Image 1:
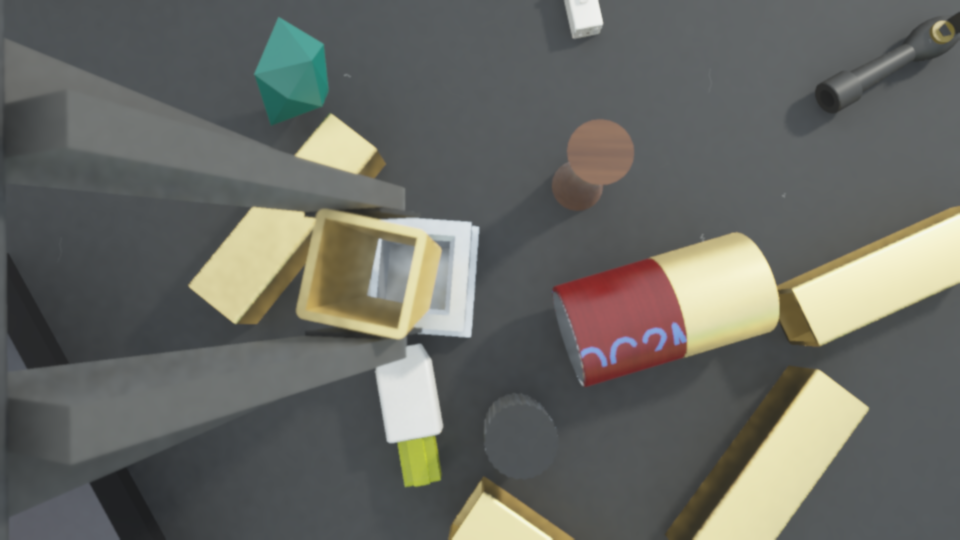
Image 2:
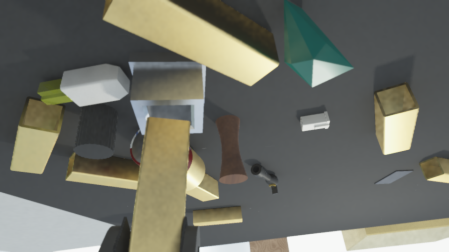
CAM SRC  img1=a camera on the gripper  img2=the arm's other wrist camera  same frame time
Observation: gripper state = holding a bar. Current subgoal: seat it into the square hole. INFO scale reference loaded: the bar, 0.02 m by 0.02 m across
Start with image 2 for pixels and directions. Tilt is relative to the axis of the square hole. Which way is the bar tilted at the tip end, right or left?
Right
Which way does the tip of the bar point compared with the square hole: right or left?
Right
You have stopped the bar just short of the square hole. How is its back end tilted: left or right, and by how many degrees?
Left, 4°
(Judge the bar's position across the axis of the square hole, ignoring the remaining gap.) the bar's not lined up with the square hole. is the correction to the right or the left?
to the right
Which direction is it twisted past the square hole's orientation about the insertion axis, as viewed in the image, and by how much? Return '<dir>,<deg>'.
clockwise,8
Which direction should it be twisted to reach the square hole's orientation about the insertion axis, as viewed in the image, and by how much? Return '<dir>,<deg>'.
counterclockwise,8
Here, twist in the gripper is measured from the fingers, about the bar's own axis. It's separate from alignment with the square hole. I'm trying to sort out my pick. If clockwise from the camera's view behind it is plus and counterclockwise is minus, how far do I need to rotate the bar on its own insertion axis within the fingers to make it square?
-13°
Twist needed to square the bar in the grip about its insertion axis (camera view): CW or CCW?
CCW
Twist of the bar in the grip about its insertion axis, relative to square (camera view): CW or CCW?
CW
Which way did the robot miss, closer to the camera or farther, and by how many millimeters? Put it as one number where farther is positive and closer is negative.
-2 mm
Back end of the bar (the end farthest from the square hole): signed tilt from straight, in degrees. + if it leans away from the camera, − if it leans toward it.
2°
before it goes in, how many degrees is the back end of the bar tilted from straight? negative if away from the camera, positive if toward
-2°
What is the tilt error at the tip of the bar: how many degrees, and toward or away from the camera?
2° toward the camera
